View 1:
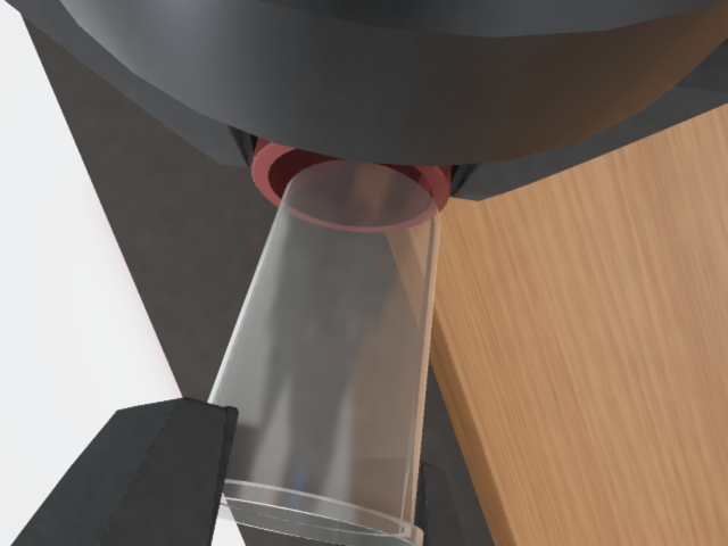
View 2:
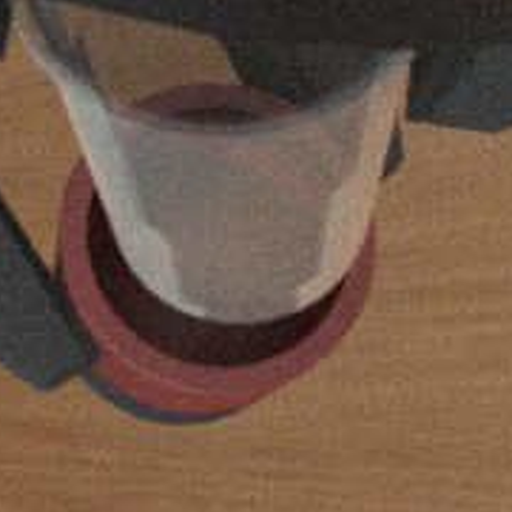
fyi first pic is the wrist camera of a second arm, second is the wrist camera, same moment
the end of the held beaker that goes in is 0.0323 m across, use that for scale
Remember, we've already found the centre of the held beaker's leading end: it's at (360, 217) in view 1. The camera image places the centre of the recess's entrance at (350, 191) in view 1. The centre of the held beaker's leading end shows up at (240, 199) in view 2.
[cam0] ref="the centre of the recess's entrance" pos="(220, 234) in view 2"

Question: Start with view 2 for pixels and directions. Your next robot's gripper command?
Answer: Tilt the held beaker's tail end 11° right and 7° down in the image, pivoting on its leading end. Move the held beaker 0.0015 m left and 0.0030 m down in the image. Then slide it straight in.
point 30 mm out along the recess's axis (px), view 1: (331, 330)
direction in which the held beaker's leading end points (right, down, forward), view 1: [0.17, -0.83, 0.53]
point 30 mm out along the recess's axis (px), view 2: (262, 168)
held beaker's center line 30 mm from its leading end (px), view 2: (233, 85)
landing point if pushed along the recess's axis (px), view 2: (232, 212)
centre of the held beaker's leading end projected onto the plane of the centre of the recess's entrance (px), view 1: (364, 189)
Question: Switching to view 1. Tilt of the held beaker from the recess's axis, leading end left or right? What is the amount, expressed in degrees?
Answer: right, 4°
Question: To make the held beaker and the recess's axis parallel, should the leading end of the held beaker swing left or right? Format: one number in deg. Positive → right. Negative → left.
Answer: -4
